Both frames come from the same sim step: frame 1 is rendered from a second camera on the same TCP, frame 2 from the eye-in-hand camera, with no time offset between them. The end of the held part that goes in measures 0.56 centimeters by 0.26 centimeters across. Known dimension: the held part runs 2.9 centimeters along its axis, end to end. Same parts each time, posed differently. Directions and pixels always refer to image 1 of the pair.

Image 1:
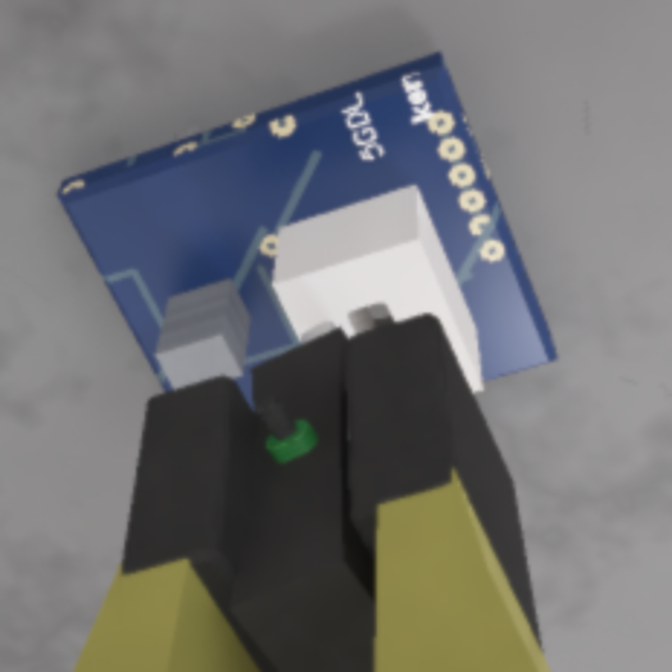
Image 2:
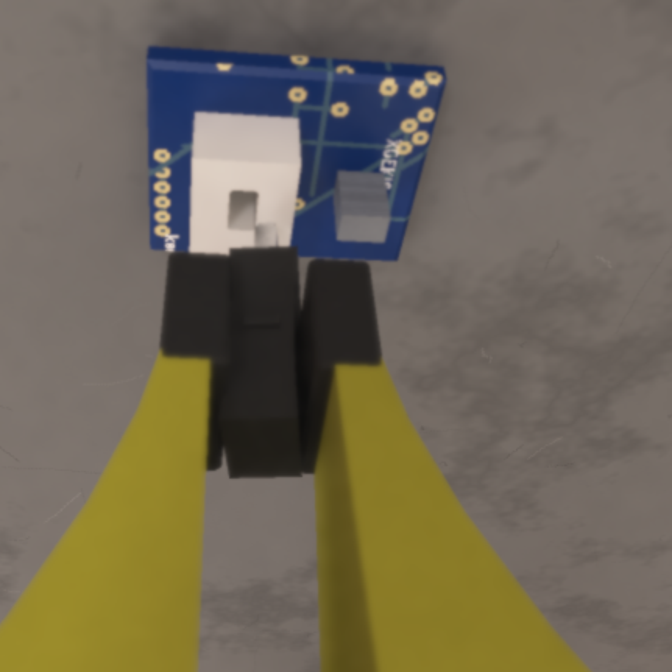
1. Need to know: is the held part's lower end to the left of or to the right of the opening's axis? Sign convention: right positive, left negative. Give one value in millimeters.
-3.6

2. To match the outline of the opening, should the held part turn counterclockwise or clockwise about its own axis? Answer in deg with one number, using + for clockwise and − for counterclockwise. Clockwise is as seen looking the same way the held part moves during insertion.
8

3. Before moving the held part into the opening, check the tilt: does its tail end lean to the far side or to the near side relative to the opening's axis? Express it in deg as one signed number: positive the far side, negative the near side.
-1

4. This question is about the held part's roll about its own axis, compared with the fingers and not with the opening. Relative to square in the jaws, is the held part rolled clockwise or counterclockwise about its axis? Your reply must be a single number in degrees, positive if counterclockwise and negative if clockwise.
8

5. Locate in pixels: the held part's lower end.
(333, 341)

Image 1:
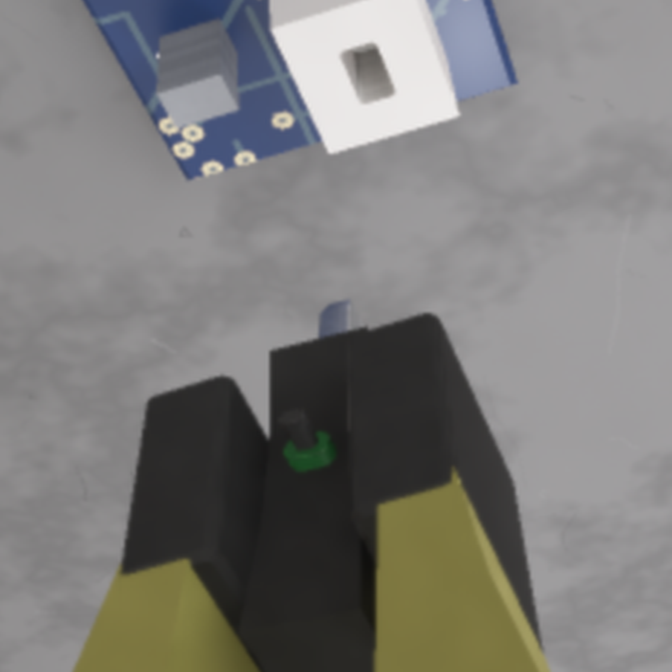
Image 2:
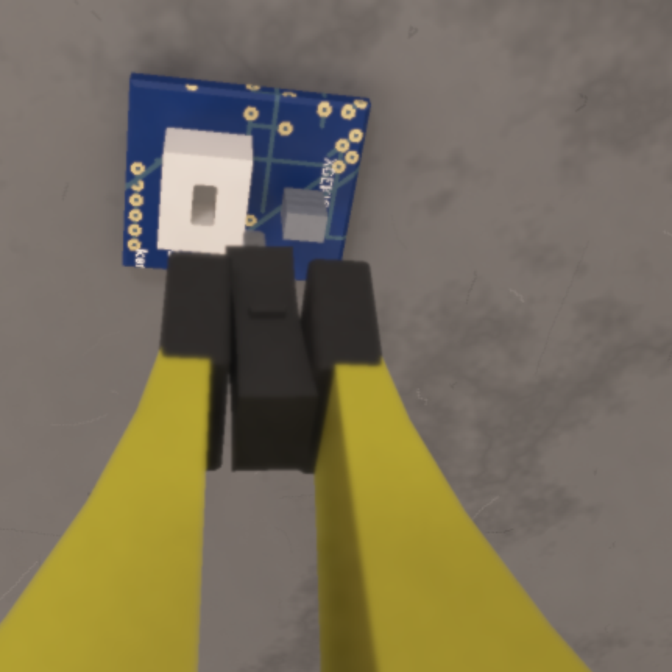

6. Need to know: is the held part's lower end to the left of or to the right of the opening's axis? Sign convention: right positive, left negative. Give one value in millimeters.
-4.0

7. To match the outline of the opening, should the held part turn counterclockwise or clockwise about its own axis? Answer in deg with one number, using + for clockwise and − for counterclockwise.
2

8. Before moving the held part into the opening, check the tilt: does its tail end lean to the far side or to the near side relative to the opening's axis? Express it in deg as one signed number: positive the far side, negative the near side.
-7

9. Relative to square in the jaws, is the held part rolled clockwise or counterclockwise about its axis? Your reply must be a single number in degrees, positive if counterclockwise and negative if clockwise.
0

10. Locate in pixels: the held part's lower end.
(348, 319)

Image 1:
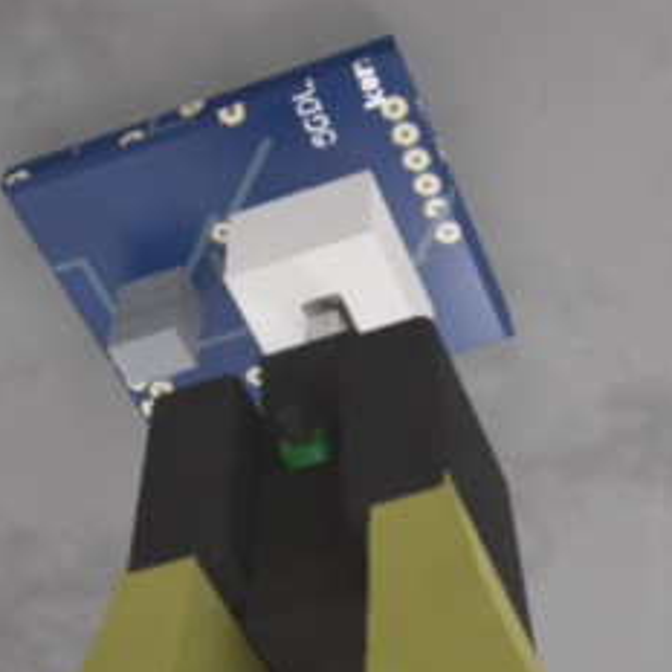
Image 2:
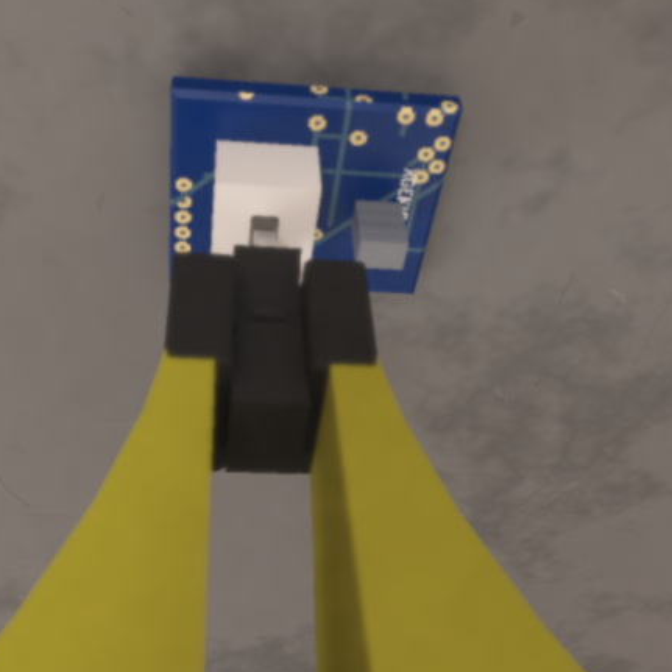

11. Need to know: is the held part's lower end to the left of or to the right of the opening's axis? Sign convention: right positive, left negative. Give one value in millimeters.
-0.1

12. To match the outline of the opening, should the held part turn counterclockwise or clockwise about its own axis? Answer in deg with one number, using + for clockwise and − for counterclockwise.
0

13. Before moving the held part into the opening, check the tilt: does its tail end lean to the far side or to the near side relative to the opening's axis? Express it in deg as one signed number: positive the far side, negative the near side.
0

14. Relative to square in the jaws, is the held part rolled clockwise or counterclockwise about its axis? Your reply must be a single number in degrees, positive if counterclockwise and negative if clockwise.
0

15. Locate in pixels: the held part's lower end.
(333, 329)

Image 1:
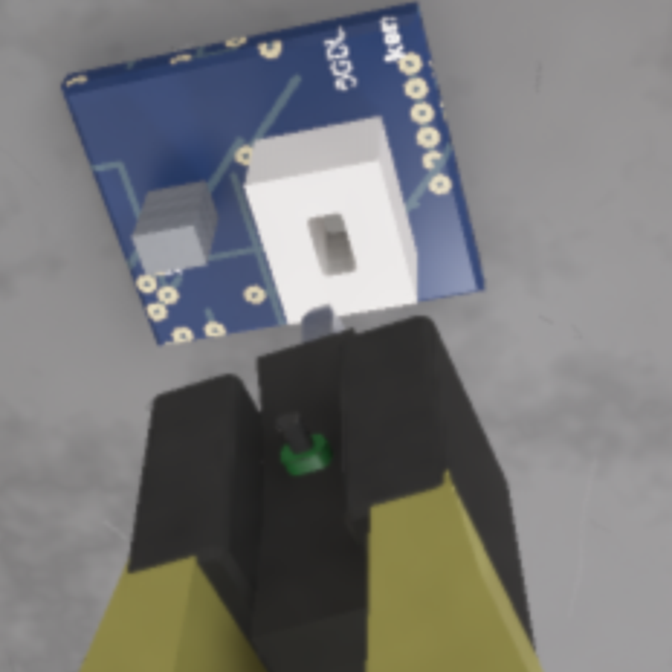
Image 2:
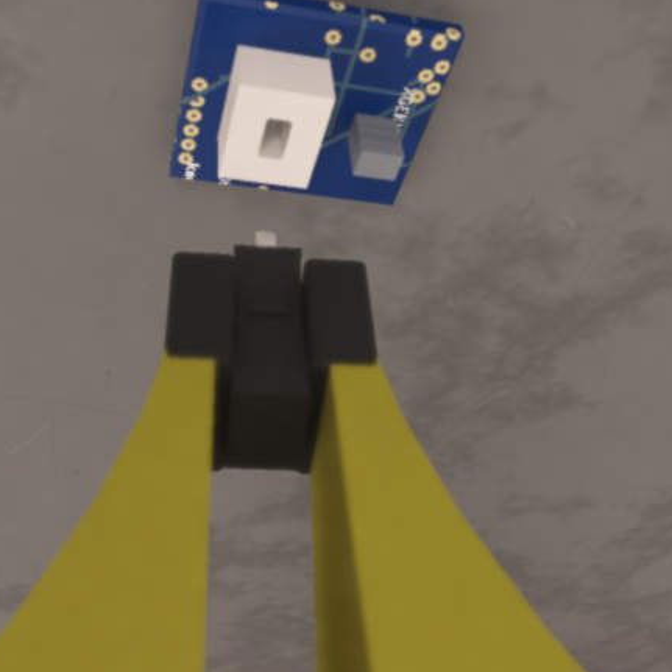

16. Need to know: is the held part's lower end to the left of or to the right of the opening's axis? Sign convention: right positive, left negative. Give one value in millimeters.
0.4

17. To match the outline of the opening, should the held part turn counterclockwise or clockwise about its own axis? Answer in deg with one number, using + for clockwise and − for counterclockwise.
7

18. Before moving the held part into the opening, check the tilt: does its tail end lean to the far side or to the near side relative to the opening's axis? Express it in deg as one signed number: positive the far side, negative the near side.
6

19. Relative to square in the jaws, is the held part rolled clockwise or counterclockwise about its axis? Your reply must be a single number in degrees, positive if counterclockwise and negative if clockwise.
0

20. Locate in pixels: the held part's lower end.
(329, 323)

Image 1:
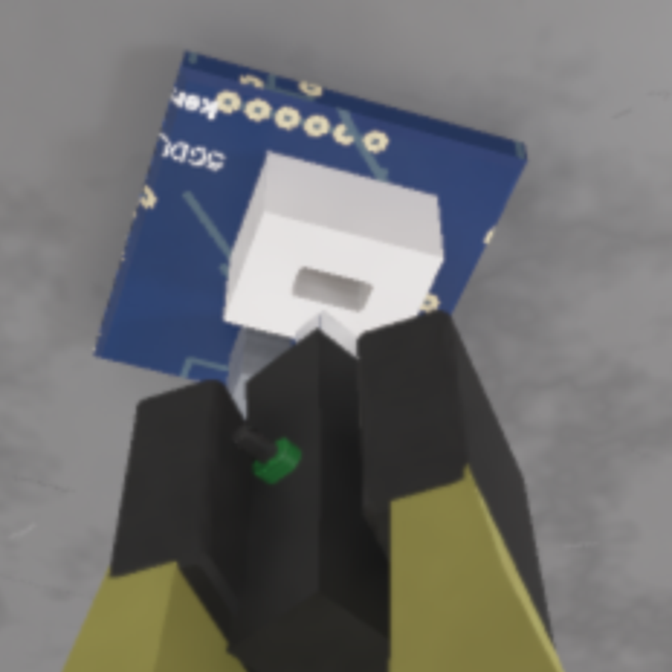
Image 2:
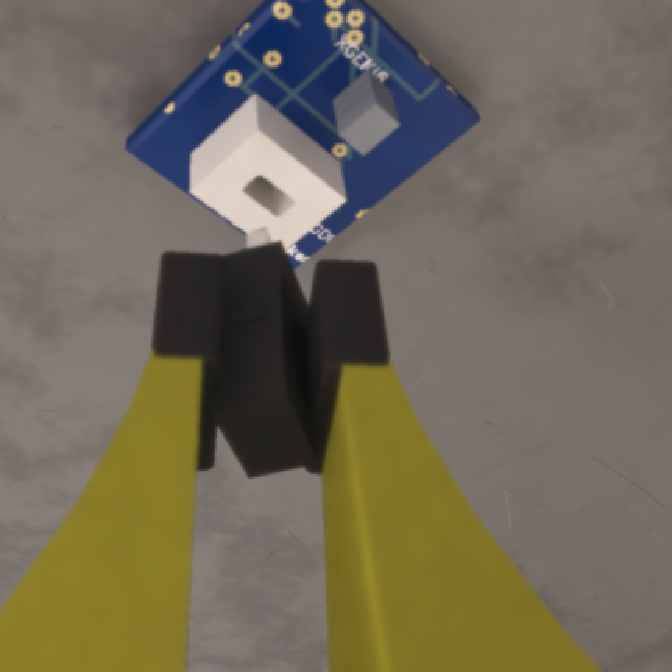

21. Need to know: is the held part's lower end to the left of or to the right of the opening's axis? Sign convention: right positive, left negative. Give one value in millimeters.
0.1

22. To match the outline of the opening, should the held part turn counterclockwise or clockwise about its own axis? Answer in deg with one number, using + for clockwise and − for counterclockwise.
-28

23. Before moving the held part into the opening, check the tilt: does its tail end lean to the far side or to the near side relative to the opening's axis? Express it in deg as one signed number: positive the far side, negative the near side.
-2

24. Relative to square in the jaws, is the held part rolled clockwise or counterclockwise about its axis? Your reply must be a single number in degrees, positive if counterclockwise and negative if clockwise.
23

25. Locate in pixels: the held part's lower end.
(332, 329)

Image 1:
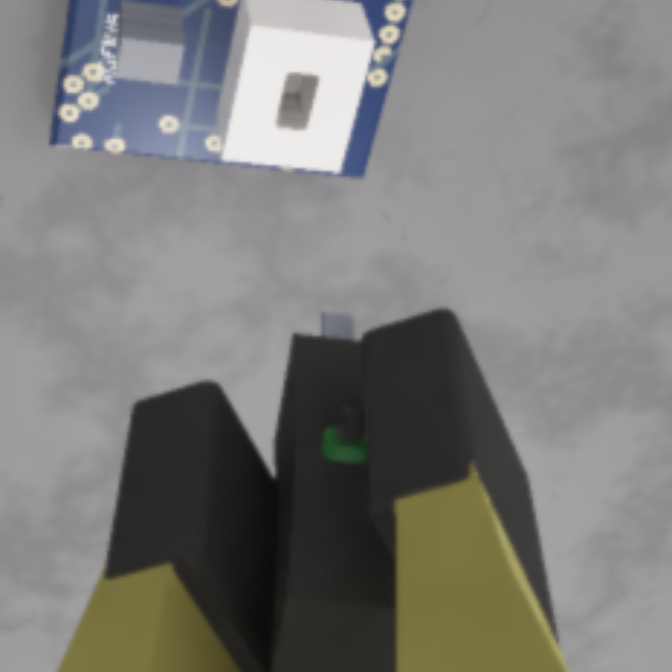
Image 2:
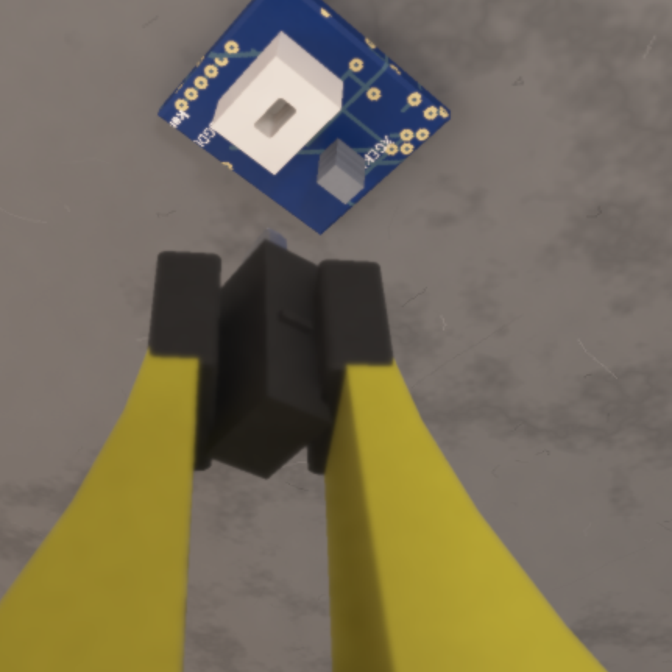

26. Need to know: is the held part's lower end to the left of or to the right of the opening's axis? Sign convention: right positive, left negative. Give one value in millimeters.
-1.4

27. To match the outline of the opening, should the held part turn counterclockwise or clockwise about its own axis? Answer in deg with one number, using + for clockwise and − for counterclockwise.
4

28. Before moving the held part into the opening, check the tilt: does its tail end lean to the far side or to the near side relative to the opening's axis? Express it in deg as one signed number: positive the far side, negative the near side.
-2

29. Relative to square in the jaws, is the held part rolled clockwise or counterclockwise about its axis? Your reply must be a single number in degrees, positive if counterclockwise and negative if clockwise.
-30

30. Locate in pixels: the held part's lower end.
(332, 329)
